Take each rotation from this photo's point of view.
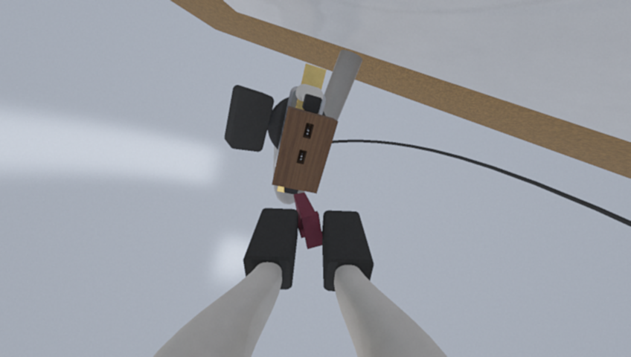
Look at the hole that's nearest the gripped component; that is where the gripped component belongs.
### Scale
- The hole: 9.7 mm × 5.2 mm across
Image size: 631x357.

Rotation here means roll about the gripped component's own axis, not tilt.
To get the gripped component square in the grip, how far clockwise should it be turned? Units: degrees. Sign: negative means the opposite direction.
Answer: 11
